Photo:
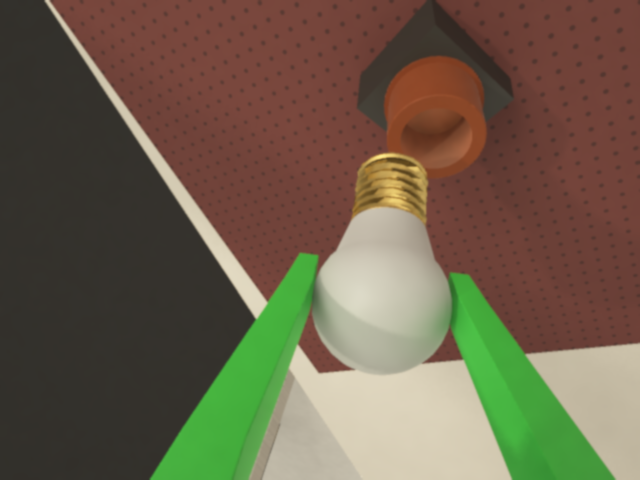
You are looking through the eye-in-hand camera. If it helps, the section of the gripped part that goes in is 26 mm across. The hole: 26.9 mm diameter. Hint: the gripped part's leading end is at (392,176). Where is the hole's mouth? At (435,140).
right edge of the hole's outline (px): (472,137)
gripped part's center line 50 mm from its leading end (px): (381,294)
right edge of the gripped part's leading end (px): (425,175)
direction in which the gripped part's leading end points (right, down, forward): [0.16, -0.81, 0.56]
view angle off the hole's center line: 32 deg
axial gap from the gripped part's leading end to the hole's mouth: 17.6 mm
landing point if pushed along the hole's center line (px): (393,149)
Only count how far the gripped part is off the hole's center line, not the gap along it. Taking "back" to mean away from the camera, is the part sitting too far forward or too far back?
too far back
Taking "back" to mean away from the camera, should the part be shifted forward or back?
forward
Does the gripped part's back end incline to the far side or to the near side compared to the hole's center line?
far side
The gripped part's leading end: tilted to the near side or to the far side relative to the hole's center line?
near side
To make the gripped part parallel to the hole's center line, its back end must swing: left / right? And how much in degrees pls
right, 3 deg
